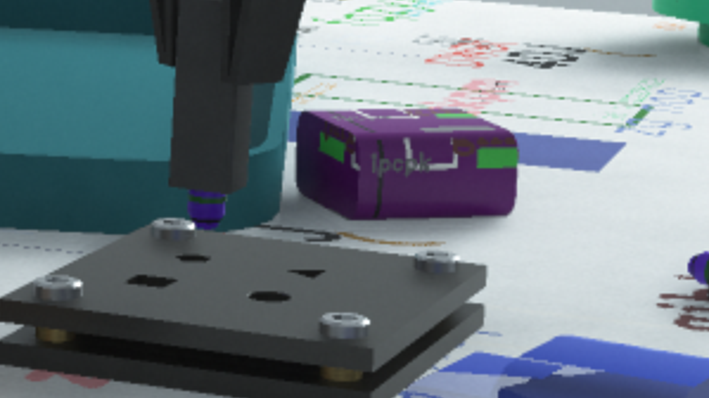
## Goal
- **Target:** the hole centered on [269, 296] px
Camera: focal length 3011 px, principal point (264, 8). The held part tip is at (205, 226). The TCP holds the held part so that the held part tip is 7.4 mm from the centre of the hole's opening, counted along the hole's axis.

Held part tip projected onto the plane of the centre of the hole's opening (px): (202, 284)
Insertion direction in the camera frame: [-0.05, 0.99, 0.14]
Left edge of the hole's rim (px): (247, 295)
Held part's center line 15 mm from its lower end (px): (212, 110)
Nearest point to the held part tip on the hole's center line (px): (272, 238)
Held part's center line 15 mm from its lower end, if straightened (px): (210, 109)
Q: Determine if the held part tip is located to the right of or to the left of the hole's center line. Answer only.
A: Left
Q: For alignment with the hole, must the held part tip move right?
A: Yes
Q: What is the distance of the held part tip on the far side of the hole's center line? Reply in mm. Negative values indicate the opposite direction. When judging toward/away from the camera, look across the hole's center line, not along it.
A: 5.0
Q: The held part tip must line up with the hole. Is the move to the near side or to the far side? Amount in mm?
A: 5.0 mm to the near side
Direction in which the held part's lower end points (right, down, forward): [-0.06, 0.99, 0.15]
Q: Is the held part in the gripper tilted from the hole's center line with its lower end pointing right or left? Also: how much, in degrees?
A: 1° left
